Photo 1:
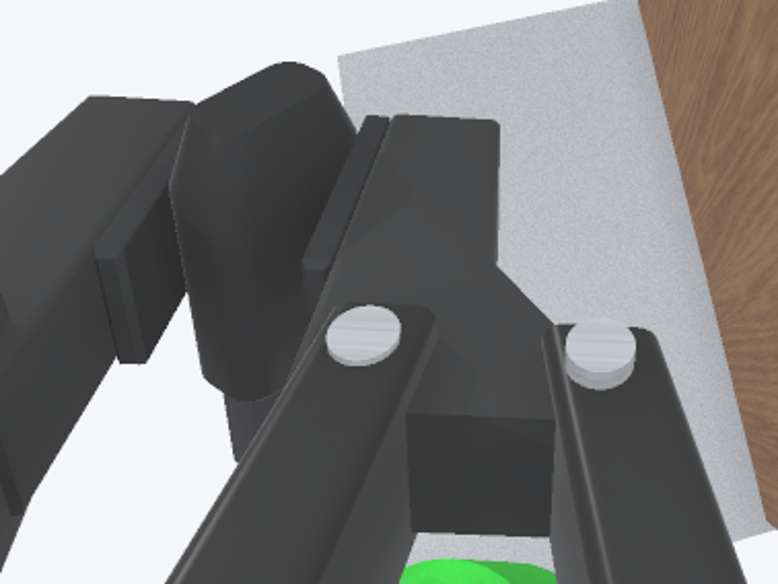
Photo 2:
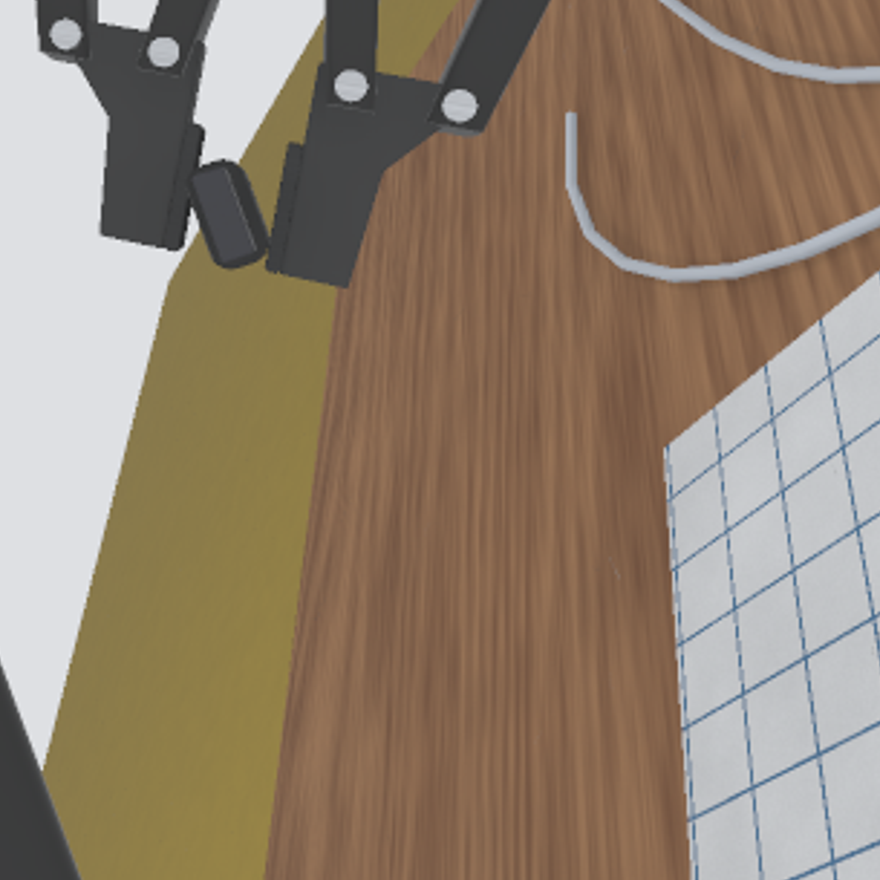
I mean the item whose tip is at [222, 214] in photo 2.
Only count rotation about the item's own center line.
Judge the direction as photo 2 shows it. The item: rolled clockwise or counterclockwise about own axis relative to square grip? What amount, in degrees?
counterclockwise, 30.7 degrees
